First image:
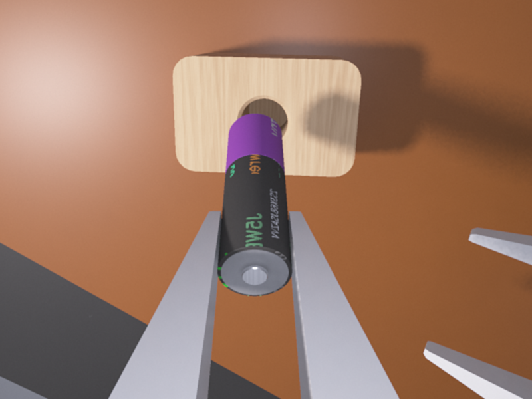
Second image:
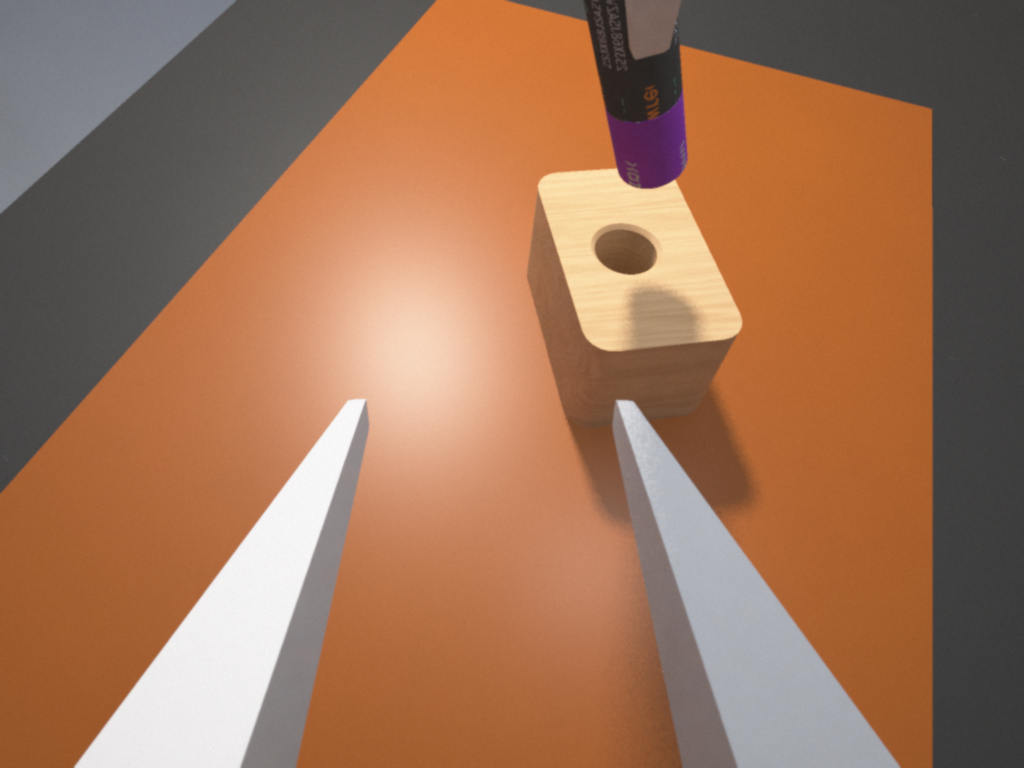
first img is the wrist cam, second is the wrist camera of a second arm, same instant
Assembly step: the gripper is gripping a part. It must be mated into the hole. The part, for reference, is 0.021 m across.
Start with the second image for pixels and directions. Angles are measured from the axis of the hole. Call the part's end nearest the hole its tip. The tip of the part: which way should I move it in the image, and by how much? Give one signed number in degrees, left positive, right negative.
16°

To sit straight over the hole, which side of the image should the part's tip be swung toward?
Left

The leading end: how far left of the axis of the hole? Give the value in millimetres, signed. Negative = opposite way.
-0.1

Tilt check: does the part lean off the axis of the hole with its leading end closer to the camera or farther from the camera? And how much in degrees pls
15° farther

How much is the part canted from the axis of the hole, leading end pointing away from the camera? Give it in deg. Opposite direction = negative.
15

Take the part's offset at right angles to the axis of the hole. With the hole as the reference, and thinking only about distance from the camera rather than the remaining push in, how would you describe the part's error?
Further from the camera than the target

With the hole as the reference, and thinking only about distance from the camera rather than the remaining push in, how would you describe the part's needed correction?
Closer to the camera
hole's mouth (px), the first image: (263, 123)
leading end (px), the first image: (255, 136)
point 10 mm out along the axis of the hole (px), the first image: (262, 126)
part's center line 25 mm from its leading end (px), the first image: (255, 175)
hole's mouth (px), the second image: (626, 248)
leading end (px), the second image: (651, 162)
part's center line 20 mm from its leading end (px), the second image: (645, 112)
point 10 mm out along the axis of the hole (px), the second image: (633, 226)
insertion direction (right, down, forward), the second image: [-0.07, 0.56, 0.82]
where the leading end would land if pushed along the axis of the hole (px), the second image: (627, 246)
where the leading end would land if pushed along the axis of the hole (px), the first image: (261, 121)

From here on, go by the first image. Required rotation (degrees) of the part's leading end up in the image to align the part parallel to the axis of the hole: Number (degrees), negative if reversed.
-21

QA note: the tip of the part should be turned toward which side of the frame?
Right

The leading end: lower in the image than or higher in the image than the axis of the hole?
higher

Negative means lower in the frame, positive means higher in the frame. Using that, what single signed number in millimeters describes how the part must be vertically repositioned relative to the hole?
-0.6 mm
